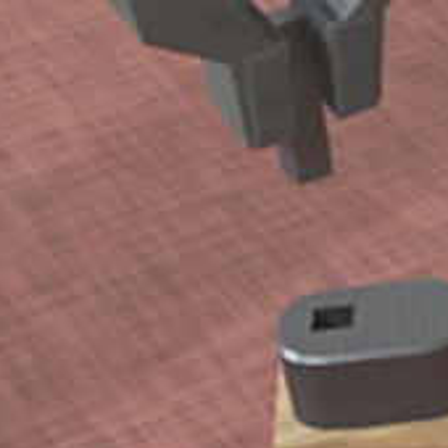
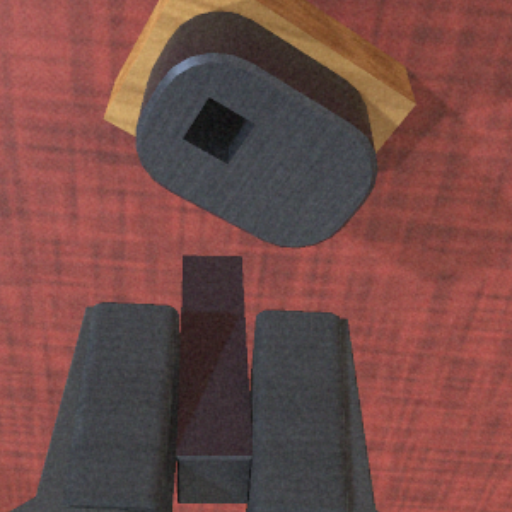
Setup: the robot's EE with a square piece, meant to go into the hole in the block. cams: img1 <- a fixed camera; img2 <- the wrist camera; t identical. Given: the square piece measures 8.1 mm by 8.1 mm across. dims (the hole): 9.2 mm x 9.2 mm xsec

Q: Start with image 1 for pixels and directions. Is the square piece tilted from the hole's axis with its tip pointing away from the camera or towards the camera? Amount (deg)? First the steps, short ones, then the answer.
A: Tip at (308, 173)
30 mm back along its center line: (286, 43)
If it were straight, that would be at (279, 46)
The difference has a component of 1.8 px away from the camera
At about 2.32 px/mm, that's 1.8 / 2.32 = 0.8 mm
Its back end leans asin(0.8 / 30) = 2° that way, so its tip points towards the camera
Answer: 2° towards
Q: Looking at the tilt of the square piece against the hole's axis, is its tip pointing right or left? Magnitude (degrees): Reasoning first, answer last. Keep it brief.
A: Tip at (308, 173)
30 mm back along its center line: (286, 43)
If it were straight, that would be at (279, 46)
The difference has a component of 7.3 px right
At about 5.01 px/mm, that's 7.3 / 5.01 = 1.5 mm
Its back end leans asin(1.5 / 30) = 3° that way, so its tip points left
Answer: 3° left
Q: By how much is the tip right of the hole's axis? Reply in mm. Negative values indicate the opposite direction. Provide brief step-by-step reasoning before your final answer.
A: Tip at (308, 173), hole at (332, 317)
Gap along the axis ≈ 37.6 mm
Pushed straight in, it lands at (341, 321)
Its miss has a component of 7.3 px right
Scale that way ≈ 4.63 px/mm
Offset = 7.3 / 4.63 = 1.6 mm
Answer: 1.6
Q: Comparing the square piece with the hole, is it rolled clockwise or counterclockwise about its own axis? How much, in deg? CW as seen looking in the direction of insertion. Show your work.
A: Across its tip, its midline runs from (290, 179) to (325, 167)
Matched to the hole, that would run from (288, 175) to (327, 172)
So it's rolled about 29° counterclockwise
Answer: 29° counterclockwise
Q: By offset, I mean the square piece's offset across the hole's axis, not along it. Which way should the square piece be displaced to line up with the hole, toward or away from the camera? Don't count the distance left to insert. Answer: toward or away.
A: away
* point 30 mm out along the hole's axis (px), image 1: (306, 200)
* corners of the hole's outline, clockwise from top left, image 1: (312, 308), (354, 304), (353, 327), (311, 331)
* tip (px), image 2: (211, 277)
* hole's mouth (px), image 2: (218, 131)
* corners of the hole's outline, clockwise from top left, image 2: (209, 97), (255, 124), (227, 164), (182, 139)
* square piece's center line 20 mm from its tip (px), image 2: (213, 377)
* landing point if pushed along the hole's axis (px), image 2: (222, 145)
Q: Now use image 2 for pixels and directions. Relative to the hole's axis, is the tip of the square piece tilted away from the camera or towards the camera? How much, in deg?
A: 1° away
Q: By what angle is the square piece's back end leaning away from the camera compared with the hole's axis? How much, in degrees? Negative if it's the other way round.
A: -1
